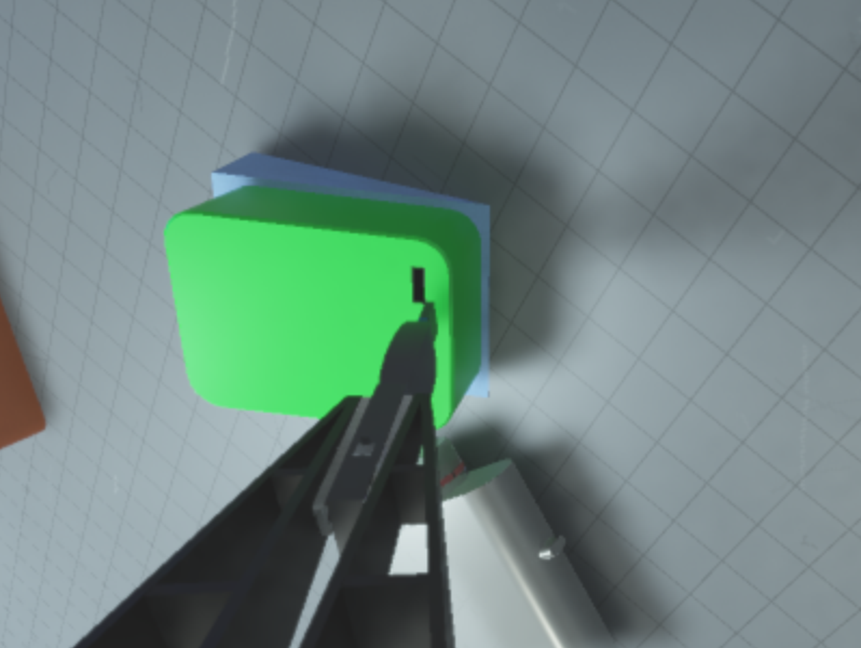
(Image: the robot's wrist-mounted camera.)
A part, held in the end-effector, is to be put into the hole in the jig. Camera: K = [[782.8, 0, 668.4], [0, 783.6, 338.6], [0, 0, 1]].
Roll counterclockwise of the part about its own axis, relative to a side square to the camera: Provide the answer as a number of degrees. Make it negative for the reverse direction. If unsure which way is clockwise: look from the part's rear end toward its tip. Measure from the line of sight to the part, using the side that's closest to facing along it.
24.8
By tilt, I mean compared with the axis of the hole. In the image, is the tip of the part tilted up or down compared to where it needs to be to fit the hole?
up
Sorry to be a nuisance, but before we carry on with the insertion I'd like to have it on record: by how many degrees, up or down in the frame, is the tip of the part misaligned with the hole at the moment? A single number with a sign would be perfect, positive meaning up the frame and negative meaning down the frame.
+5.9°
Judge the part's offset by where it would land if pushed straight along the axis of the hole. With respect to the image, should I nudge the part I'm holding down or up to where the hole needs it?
up
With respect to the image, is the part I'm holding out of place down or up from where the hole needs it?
down
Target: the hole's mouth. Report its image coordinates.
(418, 285)
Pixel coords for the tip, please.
(432, 316)
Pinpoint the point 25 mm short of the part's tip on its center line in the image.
(408, 378)
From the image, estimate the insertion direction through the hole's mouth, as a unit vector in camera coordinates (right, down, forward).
[0.06, -0.41, 0.91]
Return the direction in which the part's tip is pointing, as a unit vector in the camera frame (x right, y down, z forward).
[-0.08, -0.50, 0.86]
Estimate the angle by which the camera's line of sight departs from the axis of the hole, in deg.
29.0°
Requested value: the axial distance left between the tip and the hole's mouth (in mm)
2.0 mm
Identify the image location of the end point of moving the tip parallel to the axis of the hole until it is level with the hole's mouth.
(435, 312)
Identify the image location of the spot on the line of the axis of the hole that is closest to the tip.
(415, 288)
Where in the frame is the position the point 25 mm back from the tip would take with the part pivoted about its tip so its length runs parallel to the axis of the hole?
(388, 366)
